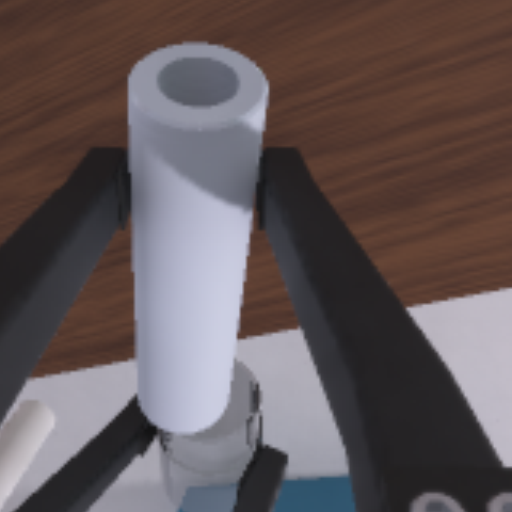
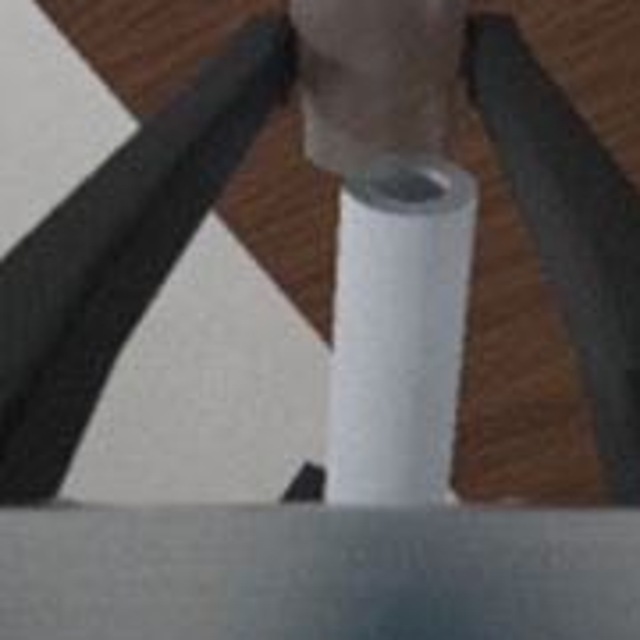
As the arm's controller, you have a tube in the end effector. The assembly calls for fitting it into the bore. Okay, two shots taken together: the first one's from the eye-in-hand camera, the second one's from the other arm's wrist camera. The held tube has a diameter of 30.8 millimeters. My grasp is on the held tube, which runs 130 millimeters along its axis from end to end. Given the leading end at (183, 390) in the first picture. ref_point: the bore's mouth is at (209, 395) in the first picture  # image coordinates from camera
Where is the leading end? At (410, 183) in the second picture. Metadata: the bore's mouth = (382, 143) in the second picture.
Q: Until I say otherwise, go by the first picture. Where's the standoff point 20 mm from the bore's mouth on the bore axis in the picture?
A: (209, 361)
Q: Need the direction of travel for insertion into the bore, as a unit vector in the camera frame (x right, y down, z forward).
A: [-0.01, 0.77, 0.64]
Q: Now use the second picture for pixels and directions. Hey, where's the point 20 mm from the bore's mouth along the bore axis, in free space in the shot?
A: (383, 219)
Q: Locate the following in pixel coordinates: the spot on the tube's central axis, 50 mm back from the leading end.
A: (395, 370)
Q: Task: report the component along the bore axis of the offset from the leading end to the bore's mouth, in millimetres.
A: 7 mm
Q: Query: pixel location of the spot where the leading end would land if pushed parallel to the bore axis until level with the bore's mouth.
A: (410, 155)
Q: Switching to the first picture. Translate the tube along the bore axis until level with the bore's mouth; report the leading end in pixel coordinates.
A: (184, 401)
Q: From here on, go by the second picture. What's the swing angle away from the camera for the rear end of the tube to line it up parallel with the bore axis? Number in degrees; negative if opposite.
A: 1
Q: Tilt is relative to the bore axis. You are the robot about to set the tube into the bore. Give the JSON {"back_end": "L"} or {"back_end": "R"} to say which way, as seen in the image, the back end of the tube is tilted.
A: {"back_end": "L"}
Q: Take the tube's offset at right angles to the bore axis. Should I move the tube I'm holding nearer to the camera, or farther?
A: I should move it farther.
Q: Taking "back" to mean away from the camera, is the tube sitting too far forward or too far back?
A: too far forward
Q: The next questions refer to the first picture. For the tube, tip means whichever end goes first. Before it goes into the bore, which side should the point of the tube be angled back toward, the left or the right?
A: It should be angled back toward the right.
